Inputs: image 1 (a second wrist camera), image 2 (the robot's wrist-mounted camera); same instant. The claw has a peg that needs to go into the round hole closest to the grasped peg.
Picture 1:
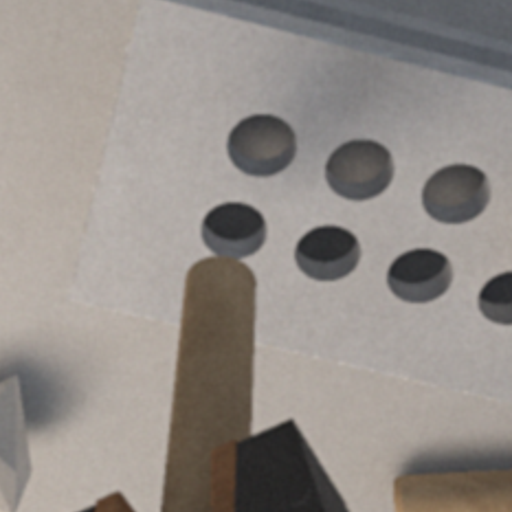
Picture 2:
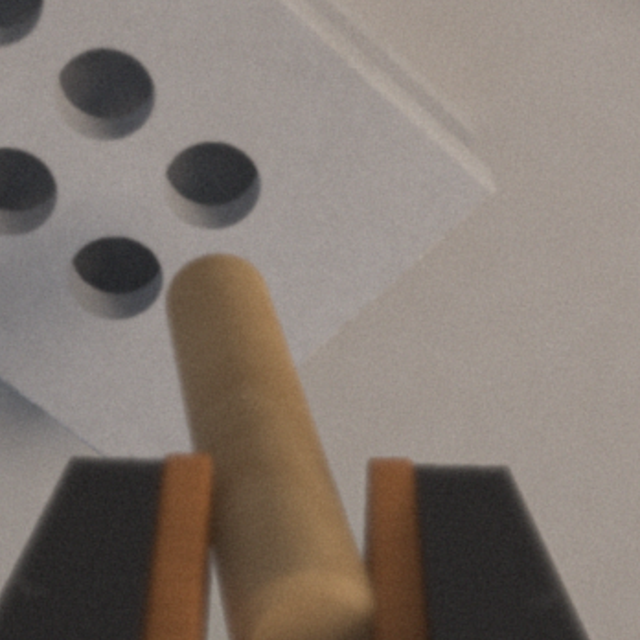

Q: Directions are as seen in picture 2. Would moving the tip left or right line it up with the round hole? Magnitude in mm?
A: 0 mm
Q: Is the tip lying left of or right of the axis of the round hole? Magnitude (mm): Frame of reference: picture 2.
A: 0 mm
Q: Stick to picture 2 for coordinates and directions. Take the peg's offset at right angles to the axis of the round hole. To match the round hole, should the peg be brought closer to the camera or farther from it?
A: Closer
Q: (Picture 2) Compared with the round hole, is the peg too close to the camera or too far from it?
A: Too far
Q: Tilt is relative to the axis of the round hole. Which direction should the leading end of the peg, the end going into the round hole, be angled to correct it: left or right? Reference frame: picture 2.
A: right
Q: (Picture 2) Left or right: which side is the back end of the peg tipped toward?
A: Right
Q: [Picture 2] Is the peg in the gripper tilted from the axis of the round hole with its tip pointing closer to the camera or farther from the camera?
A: farther
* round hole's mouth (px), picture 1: [234, 231]
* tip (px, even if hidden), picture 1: [221, 278]
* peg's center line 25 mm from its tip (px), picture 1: [207, 469]
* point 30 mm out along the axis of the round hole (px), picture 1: [231, 399]
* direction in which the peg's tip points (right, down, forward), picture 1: [0.08, -0.65, 0.76]
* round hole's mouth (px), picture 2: [212, 186]
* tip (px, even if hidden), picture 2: [216, 297]
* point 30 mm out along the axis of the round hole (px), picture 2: [218, 399]
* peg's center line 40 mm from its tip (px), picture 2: [302, 620]
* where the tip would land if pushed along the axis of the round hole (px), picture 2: [213, 214]
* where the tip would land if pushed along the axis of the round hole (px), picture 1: [223, 214]
